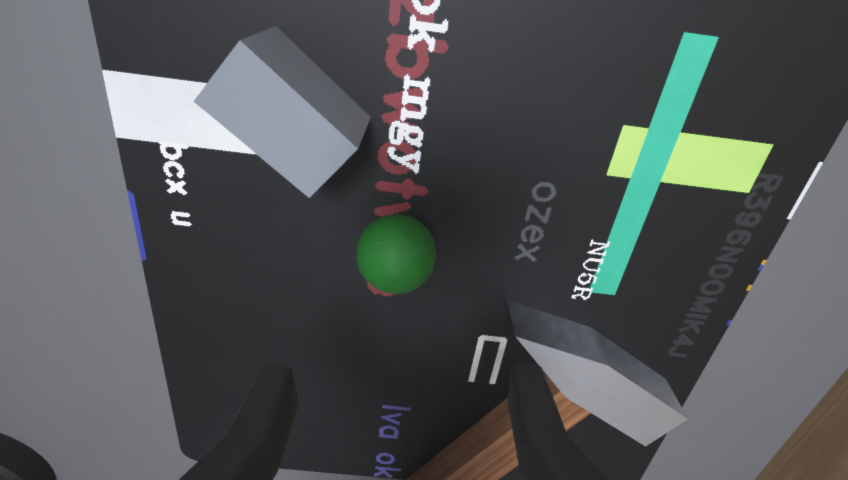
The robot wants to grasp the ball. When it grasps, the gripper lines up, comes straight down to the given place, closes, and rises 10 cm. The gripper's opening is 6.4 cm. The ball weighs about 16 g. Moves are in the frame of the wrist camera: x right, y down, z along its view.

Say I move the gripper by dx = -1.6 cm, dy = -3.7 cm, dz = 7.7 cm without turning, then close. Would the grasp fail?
No

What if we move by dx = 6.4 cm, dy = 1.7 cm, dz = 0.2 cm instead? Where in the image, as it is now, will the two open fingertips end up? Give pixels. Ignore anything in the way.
[505, 439] and [718, 439]
